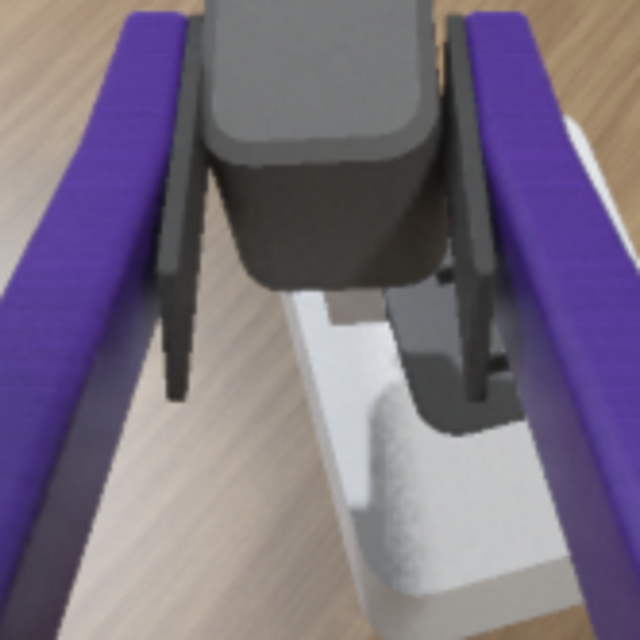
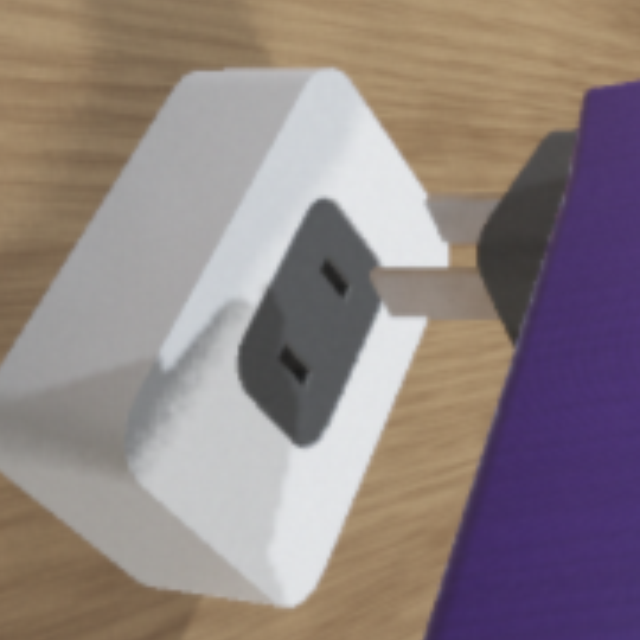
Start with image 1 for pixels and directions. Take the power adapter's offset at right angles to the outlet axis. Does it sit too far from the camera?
No.

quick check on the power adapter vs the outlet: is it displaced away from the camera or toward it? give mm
toward the camera, 5.1 mm

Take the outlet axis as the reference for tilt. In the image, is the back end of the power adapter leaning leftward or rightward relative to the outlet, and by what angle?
Leftward, 4.3°

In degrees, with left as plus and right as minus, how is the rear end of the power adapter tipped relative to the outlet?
+4.3°

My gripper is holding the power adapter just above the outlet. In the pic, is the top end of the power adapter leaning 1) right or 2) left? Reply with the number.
2

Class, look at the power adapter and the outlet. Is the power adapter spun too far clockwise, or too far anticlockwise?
clockwise

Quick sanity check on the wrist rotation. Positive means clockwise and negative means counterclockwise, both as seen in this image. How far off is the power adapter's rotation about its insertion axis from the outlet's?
14.6°

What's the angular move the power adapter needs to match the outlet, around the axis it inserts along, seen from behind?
14.6 degrees counterclockwise

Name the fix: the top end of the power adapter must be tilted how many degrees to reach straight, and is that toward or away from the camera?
2.1 degrees away from the camera

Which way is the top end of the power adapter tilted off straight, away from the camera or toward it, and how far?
Toward the camera, 2.1 degrees

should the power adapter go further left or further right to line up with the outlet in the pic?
further right

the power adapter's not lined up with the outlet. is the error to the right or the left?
to the left
